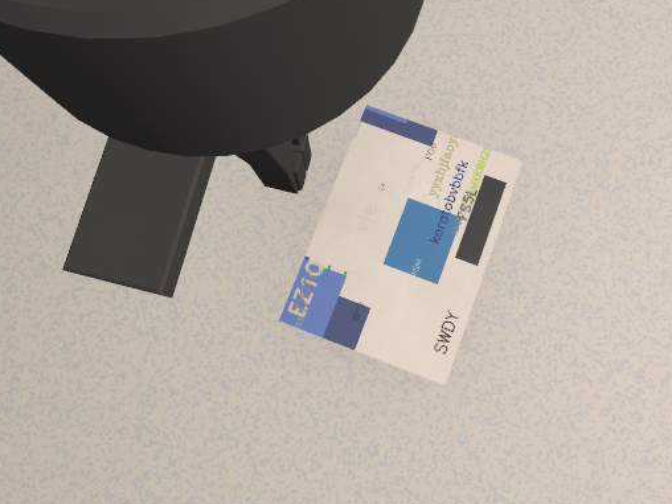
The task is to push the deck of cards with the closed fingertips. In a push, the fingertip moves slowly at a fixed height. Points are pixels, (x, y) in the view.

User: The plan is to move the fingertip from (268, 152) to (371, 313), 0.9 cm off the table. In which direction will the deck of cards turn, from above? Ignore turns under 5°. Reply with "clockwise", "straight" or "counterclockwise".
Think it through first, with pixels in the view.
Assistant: In the view, it goes mostly down.
The center of mass is at (401, 244).
The push's line passes left of the center of mass.
Pushing down, left of the center of mass, turns it counterclockwise.
Answer: counterclockwise
